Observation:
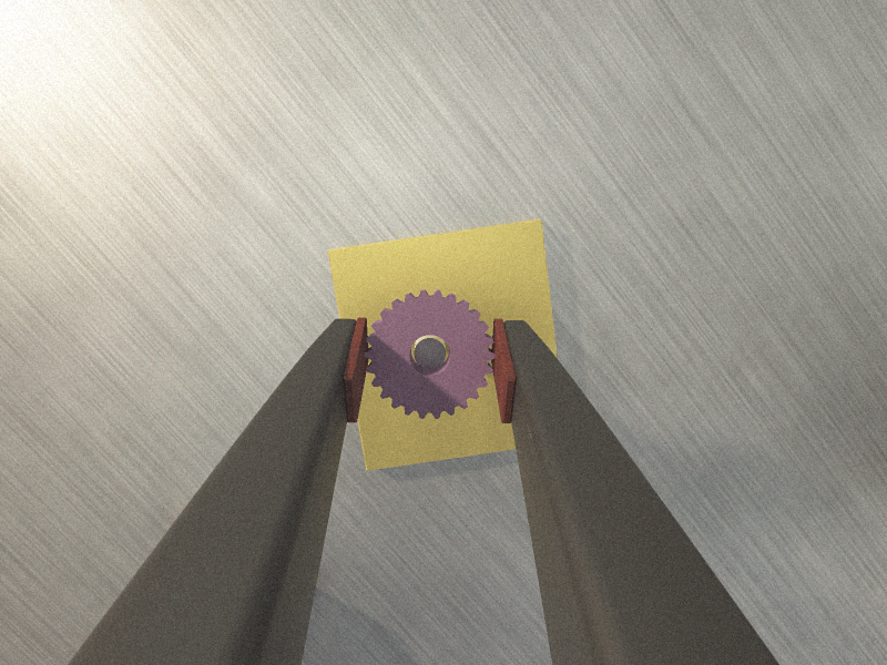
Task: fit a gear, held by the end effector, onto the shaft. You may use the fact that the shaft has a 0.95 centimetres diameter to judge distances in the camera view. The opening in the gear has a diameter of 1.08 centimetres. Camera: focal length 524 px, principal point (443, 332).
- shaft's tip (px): (429, 353)
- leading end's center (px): (430, 349)
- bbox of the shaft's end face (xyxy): [413, 338, 445, 369]
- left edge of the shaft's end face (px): (413, 353)
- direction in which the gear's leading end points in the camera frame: [-0.02, -0.10, 0.99]
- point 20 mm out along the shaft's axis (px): (429, 368)
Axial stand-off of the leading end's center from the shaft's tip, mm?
Hard to tell when looking along the axis: roughly 0 to 15 mm. A look from the side would help.
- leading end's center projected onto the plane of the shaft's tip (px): (430, 346)
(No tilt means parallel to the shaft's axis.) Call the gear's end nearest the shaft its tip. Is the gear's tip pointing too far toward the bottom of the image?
Yes
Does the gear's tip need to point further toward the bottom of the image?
No
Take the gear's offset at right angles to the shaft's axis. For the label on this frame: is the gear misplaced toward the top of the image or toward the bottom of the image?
Top
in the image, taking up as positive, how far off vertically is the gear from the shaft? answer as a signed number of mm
+2 mm
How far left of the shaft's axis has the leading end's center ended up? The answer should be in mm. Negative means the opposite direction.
0
